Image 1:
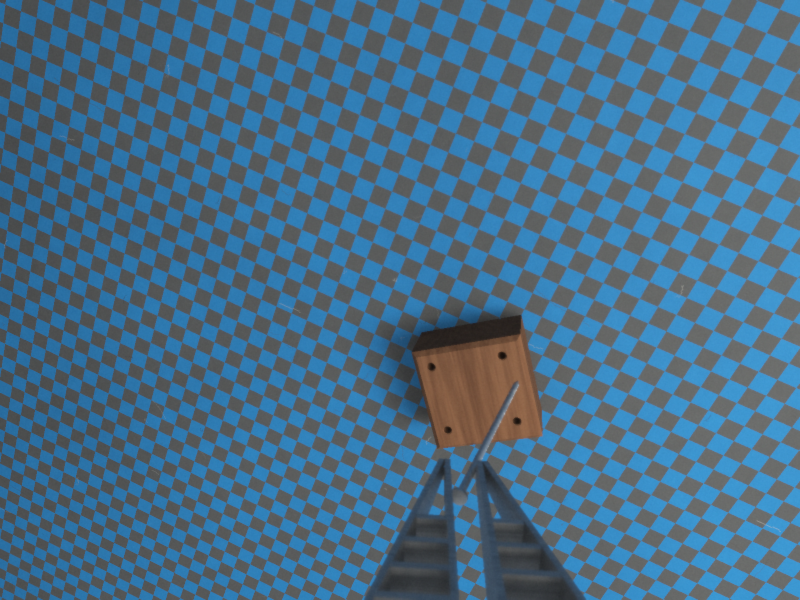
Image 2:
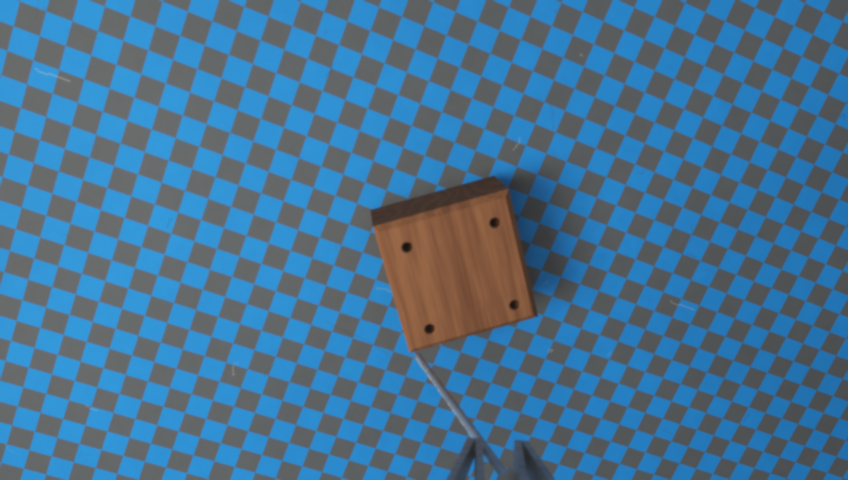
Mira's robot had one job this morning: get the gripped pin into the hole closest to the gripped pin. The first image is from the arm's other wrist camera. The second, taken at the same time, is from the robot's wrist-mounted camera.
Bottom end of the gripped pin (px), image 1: [517, 381]
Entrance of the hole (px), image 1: [501, 355]
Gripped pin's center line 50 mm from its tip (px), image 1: [481, 452]
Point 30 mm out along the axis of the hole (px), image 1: [497, 388]
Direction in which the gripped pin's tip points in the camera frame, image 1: [0.39, -0.29, 0.87]
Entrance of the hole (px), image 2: [430, 329]
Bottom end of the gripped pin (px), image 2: [415, 352]
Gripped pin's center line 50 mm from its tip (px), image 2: [472, 430]
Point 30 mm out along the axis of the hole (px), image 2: [441, 368]
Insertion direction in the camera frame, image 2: [-0.10, -0.26, 0.96]
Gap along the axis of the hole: 20 mm
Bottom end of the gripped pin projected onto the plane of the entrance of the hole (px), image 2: [409, 327]
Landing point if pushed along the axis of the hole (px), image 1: [518, 359]

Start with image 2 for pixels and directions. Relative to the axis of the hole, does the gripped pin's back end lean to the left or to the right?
Right

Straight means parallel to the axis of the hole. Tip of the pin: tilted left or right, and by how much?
Left by 11°

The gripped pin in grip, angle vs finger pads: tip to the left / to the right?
Left

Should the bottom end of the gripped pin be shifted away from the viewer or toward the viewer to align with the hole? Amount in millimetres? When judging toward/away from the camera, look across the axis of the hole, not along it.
Away, 2 mm

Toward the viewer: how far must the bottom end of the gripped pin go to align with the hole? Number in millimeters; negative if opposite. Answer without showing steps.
-2

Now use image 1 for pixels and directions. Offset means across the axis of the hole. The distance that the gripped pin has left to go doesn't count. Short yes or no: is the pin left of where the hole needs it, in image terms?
No
